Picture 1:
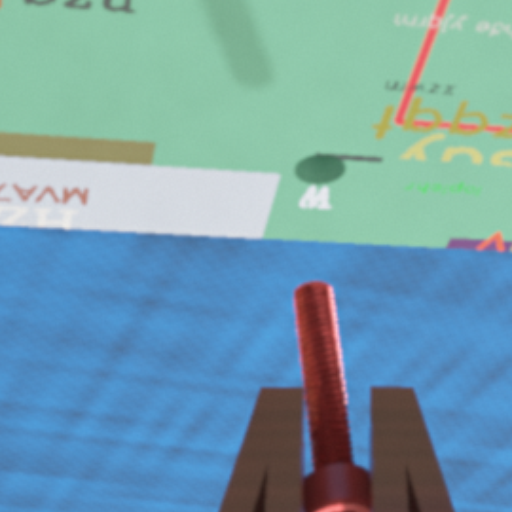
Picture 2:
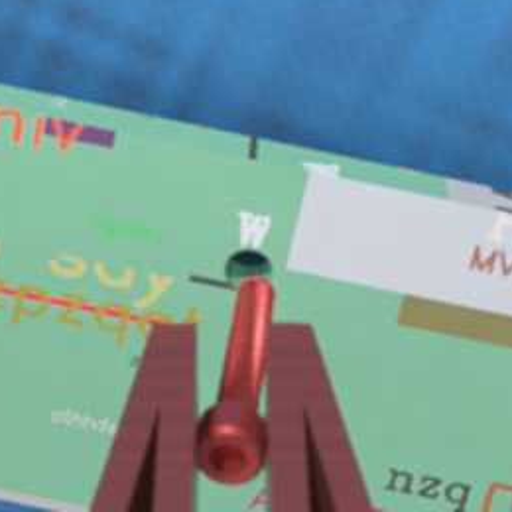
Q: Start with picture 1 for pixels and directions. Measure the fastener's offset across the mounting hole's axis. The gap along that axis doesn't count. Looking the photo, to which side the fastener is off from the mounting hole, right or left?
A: Left
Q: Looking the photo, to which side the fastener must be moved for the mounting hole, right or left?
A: Right
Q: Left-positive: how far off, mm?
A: 1.1 mm
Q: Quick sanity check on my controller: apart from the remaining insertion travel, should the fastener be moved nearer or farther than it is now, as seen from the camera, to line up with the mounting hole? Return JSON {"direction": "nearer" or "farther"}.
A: {"direction": "nearer"}
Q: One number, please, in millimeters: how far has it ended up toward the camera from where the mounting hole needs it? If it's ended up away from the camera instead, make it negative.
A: -3.9 mm
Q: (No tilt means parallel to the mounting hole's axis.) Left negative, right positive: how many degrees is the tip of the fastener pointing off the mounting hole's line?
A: -4°
